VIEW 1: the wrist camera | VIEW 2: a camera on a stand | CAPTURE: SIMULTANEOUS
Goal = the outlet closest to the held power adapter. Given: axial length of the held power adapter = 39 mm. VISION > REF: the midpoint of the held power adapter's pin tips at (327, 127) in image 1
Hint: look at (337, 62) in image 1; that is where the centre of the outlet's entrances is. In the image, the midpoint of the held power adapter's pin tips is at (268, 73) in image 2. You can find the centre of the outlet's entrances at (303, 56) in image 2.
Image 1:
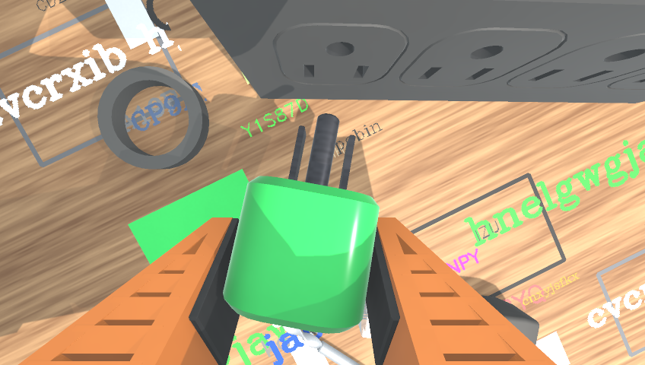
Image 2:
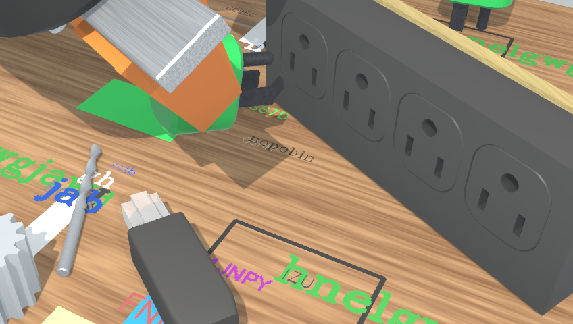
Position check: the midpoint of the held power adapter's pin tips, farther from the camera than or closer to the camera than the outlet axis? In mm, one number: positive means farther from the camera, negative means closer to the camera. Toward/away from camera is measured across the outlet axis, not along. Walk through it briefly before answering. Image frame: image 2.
Image 2: tip at (268, 73), outlet at (303, 56)
Image 1: tip at (327, 127), outlet at (337, 62)
Let g be the gap along the axis, d the offset away from image 2's camera, and s the offset downward in image 2
s ≈ 1.0 mm
In image 2 it looks 13.3 mm out along the axis: 0.84 g + 0.54 d = 13.3
In image 1 it looks -2.1 mm across the axis (right is positive): -0.84 d + 0.54 s = -2.1
Solving: g = 13.8 mm, d = 3.1 mm
Final answer: +3.1

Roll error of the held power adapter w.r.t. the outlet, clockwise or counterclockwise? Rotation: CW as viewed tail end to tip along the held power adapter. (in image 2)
Counterclockwise

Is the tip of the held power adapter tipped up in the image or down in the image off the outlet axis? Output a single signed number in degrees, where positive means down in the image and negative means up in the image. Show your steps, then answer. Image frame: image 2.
Tip at (268, 73)
10 mm back along its center line: (242, 75)
If it were straight, that would be at (244, 82)
The difference has a component of 7.5 px up in the image
At about 2.97 px/mm, that's 7.5 / 2.97 = 2.5 mm
Its tail end leans asin(2.5 / 10) = 14° that way, so its tip points down in the image
Final answer: +14

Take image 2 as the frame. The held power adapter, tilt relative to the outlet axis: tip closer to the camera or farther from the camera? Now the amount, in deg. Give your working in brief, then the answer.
Tip at (268, 73)
10 mm back along its center line: (242, 75)
If it were straight, that would be at (244, 82)
The difference has a component of 0.5 px farther from the camera
At about 1.36 px/mm, that's 0.5 / 1.36 = 0.4 mm
Its tail end leans asin(0.4 / 10) = 2° that way, so its tip points closer to the camera
Final answer: Closer, 2°

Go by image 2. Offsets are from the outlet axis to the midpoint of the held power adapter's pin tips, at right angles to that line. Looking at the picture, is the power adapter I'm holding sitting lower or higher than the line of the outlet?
lower

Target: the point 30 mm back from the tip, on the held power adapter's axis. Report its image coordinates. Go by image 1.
(303, 254)

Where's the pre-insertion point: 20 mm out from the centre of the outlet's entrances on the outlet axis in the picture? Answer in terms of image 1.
(336, 152)

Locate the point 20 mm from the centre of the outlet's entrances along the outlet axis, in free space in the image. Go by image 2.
(256, 74)

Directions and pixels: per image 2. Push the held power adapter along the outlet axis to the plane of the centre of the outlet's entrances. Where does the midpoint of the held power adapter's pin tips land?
(300, 61)

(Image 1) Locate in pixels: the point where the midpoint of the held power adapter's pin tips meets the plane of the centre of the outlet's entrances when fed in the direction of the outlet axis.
(327, 67)
